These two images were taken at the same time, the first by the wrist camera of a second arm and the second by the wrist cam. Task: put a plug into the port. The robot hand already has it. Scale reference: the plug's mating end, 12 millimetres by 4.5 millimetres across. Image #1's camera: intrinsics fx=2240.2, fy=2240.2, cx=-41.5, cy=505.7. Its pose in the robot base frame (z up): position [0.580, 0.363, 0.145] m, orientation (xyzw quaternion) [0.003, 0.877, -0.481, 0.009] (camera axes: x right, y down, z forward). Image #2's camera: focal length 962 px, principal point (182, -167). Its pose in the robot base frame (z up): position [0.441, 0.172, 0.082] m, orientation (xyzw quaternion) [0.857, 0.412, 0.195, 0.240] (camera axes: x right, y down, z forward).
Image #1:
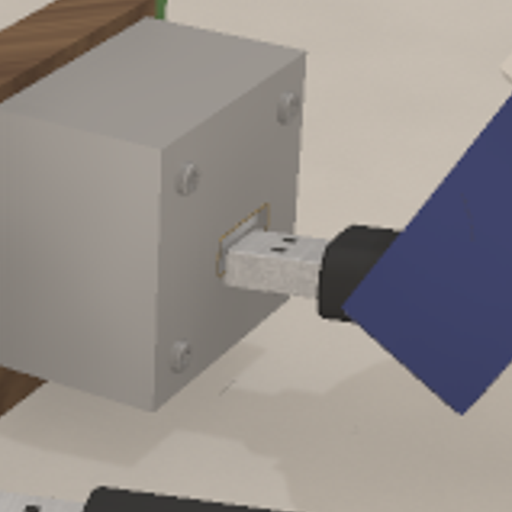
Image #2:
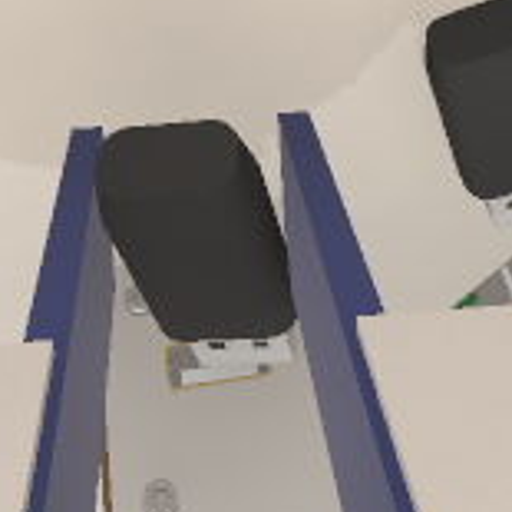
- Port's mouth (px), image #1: (243, 239)
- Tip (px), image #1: (238, 257)
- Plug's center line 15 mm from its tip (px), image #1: (358, 273)
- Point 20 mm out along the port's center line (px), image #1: (390, 278)
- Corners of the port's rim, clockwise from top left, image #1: (220, 240), (267, 204), (265, 239), (218, 275)
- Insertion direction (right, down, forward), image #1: [-0.82, -0.29, 0.49]
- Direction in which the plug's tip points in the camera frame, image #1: [-0.92, -0.17, 0.34]
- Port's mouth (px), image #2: (217, 360)
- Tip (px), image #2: (248, 346)
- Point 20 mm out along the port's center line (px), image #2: (215, 272)
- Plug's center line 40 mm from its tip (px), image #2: (170, 171)
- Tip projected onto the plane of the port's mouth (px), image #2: (248, 352)
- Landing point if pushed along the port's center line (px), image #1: (228, 254)

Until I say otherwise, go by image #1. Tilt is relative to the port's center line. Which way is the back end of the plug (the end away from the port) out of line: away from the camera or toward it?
Away from the camera

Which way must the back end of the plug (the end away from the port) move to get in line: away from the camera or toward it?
Toward it

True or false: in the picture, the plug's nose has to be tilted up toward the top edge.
True

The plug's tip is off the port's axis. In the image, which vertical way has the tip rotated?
Down

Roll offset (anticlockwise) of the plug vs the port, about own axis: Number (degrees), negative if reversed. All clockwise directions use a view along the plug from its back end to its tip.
-11.6

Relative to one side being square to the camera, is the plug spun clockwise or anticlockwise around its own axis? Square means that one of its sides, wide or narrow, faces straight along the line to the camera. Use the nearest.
Anticlockwise

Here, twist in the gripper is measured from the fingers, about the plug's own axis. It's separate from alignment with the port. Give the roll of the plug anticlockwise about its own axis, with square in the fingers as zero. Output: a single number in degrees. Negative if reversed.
-6.6

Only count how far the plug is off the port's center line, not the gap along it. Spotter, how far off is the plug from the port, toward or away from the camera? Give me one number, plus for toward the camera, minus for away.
+3.3 mm
